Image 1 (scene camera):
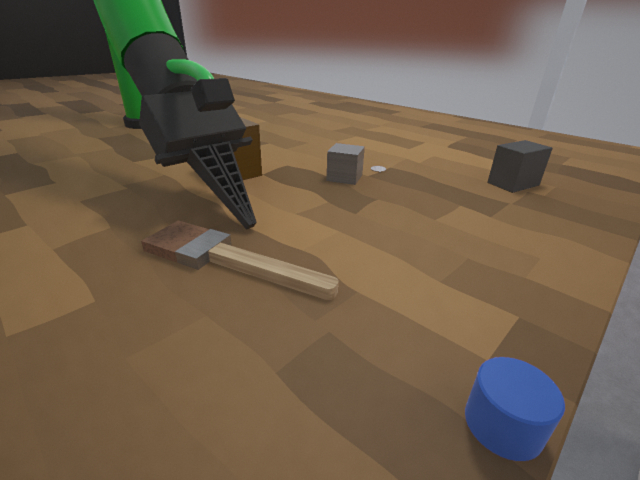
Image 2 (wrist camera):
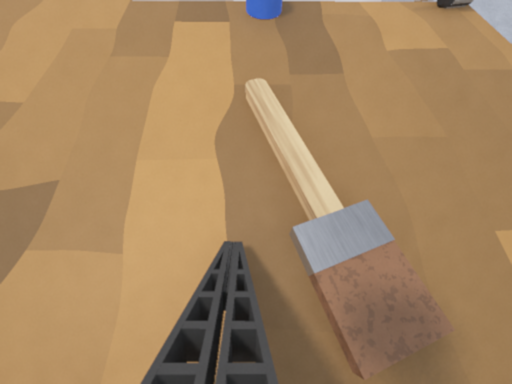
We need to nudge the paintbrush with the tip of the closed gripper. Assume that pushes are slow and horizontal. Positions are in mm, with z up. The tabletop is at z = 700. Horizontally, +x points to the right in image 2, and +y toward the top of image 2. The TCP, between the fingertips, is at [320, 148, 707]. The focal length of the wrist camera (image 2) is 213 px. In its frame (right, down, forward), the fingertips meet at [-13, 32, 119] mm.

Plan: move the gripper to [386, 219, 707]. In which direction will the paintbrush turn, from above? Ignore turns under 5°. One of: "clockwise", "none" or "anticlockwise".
clockwise

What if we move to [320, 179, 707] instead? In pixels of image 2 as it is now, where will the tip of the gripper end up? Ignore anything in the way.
[236, 199]

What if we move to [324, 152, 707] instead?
[240, 243]

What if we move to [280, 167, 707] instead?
[168, 217]
